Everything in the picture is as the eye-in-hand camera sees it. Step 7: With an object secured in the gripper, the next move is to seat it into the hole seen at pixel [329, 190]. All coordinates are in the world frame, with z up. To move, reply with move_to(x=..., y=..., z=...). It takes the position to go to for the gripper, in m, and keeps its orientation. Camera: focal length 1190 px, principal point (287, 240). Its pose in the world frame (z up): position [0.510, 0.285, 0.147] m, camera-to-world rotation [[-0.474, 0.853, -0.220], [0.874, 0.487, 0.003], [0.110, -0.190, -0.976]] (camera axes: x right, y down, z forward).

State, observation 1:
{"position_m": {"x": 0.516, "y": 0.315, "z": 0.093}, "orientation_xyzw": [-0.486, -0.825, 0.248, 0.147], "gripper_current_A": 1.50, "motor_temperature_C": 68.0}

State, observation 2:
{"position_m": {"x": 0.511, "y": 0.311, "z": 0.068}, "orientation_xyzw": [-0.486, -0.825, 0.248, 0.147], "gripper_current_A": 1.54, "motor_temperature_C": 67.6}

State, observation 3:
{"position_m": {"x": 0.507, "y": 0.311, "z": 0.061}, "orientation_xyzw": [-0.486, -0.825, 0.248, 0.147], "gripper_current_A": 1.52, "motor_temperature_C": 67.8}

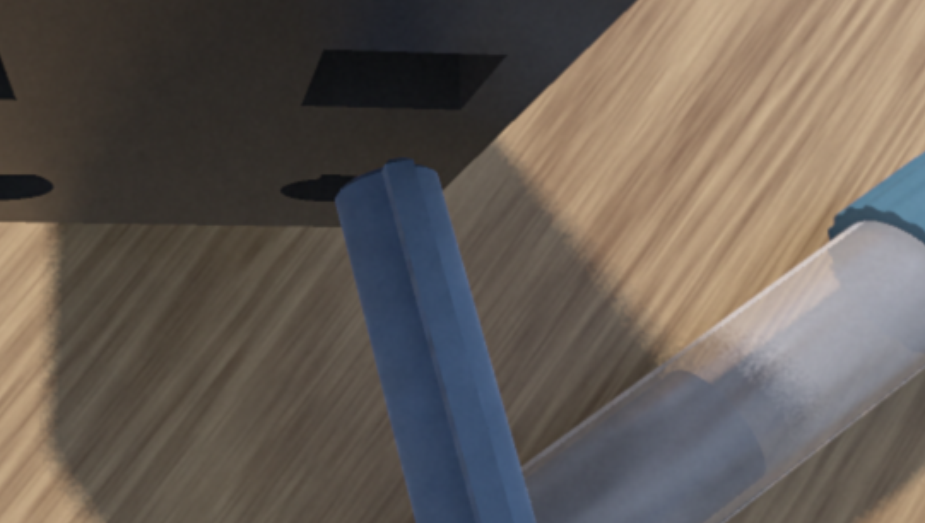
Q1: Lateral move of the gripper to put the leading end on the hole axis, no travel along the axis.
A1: move_to(x=0.508, y=0.310, z=0.043)
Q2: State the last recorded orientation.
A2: [-0.486, -0.825, 0.248, 0.147]
